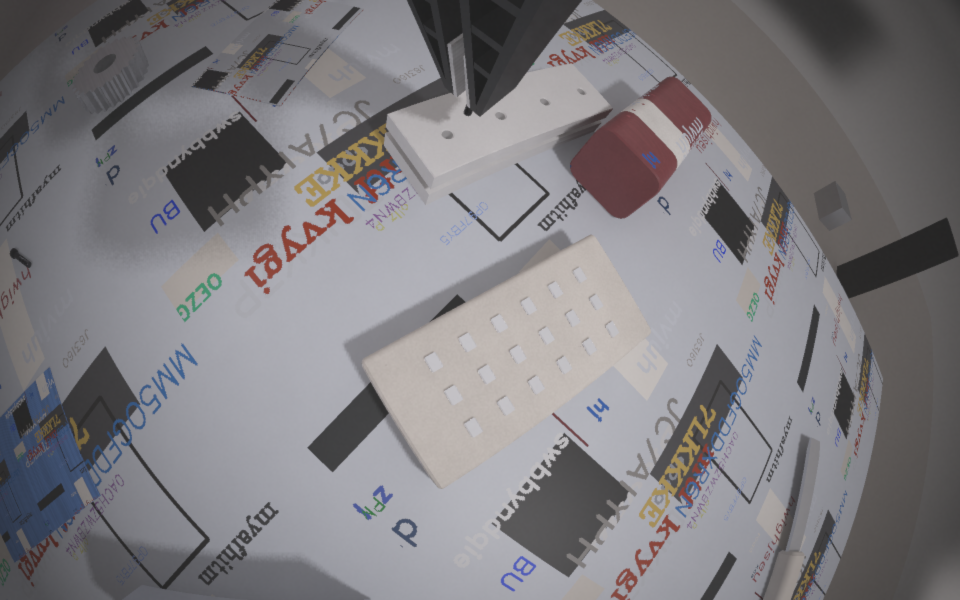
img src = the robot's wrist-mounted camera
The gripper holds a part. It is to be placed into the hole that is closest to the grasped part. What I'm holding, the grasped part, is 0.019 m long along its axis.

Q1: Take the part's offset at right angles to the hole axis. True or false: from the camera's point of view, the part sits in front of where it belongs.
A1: False
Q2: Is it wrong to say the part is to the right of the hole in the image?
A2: No
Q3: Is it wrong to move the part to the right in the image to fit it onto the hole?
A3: Yes
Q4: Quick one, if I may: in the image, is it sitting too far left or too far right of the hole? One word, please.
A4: right
